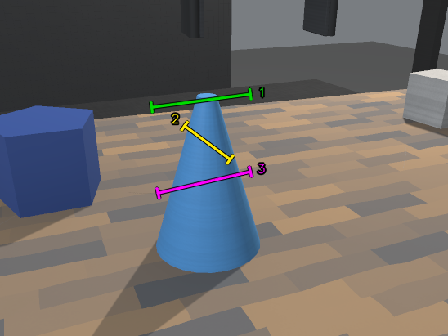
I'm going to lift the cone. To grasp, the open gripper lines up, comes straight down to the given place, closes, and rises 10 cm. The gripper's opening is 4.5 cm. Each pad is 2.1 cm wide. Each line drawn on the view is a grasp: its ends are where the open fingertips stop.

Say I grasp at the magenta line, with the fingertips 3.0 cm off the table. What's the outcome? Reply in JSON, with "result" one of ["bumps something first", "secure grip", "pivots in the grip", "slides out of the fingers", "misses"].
{"result": "secure grip"}
